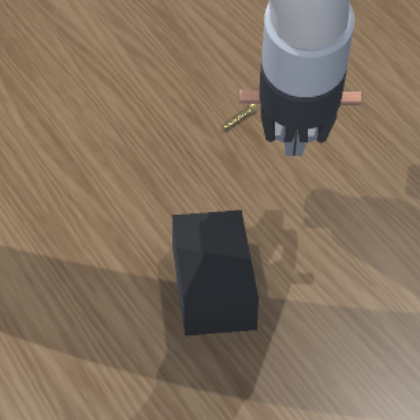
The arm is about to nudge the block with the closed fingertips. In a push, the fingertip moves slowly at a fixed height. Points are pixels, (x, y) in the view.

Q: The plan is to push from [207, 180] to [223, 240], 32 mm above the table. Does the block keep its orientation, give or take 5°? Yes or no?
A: No
